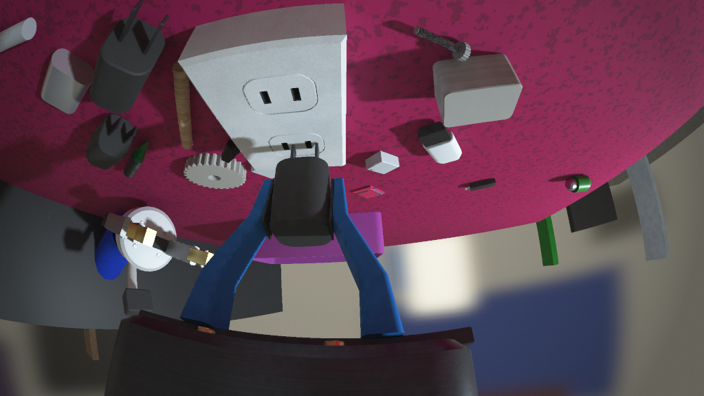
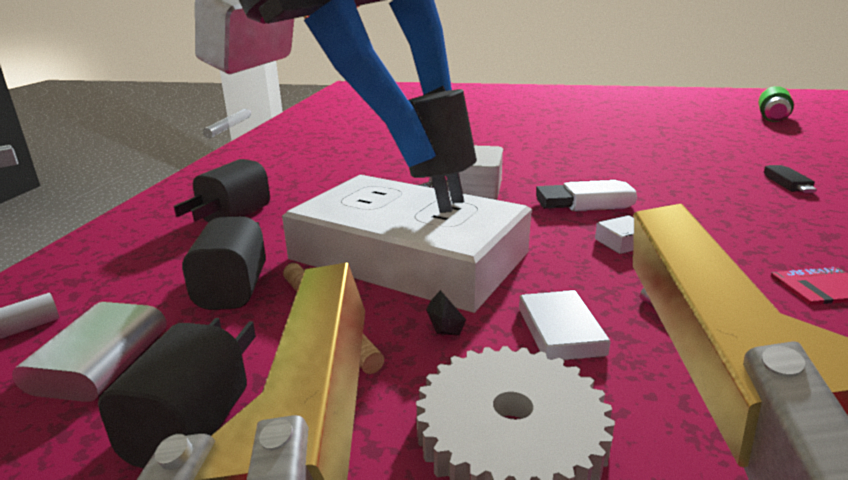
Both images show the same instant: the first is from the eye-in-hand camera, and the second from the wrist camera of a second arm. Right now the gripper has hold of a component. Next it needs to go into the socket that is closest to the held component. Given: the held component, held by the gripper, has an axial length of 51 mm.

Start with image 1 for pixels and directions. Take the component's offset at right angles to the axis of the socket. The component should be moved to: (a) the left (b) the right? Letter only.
a

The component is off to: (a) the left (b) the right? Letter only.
b

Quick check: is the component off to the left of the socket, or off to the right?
It's off to the right.

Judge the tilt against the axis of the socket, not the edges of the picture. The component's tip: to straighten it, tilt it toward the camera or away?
Toward, by 13.3°.

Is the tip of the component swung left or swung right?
It's swung right.
